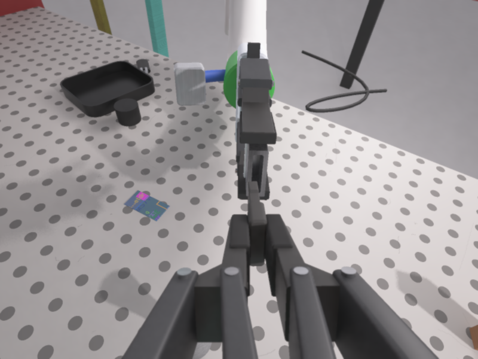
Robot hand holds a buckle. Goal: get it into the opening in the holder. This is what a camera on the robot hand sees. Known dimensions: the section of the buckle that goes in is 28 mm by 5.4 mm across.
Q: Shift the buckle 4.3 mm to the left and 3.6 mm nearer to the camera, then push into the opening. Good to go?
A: Not yet. That move goes the wrong way. Roll the buckle 2.4 degrees clockwise, as seen from its tail end. Move the buckle 4.3 mm to the right and 3.6 mm nearer to the camera. Then guide it straight in.

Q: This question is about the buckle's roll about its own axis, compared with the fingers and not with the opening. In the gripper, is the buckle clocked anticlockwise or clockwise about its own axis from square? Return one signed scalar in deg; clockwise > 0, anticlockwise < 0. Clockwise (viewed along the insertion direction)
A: 0.0

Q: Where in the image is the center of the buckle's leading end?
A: (252, 198)

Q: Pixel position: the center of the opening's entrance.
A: (257, 174)

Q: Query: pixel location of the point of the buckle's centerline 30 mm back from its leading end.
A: (256, 234)

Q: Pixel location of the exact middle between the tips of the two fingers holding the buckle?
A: (256, 235)

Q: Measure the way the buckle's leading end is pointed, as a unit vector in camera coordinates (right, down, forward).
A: [-0.03, -0.55, 0.84]

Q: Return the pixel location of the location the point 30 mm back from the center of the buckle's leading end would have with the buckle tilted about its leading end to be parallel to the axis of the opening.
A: (254, 233)

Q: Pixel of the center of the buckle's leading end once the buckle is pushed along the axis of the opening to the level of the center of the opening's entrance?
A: (250, 179)

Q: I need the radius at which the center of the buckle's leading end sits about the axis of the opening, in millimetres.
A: 5.6 mm
